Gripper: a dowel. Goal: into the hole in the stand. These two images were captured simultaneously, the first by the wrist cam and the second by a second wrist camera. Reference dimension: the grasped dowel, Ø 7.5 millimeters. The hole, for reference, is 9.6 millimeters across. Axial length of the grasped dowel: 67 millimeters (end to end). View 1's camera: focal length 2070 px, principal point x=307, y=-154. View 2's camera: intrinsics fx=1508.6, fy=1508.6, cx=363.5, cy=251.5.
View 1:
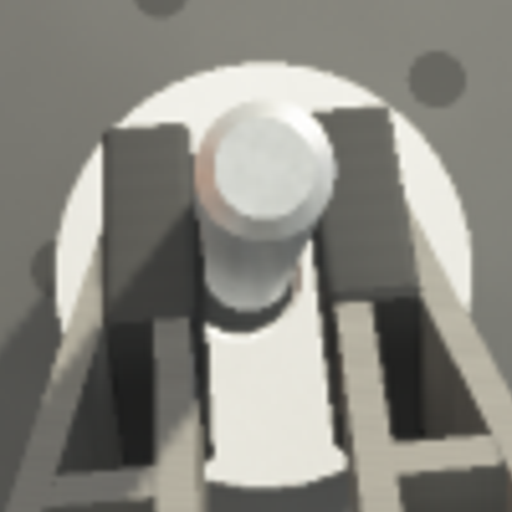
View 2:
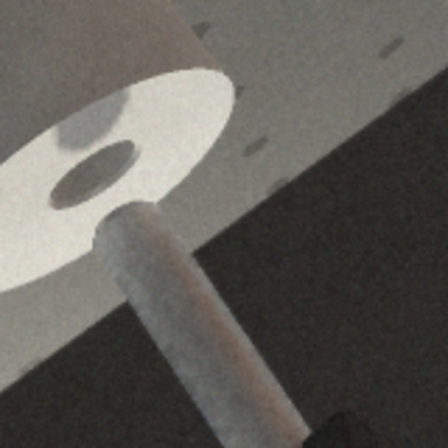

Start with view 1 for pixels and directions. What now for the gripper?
It's lined up and straight, so guide it straight in.
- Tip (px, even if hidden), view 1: x=247, y=265
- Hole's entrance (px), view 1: x=239, y=276
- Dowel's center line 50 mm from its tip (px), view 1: x=258, y=201
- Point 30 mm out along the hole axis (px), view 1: x=236, y=232
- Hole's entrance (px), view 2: x=95, y=175
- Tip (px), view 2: x=119, y=217
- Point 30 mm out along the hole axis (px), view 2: x=273, y=424
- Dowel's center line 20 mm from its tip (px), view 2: x=231, y=385
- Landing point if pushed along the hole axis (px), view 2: x=93, y=179
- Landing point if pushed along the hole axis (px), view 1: x=248, y=271
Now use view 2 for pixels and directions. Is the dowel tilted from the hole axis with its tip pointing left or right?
Right
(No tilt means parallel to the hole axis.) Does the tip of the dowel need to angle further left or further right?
Further left
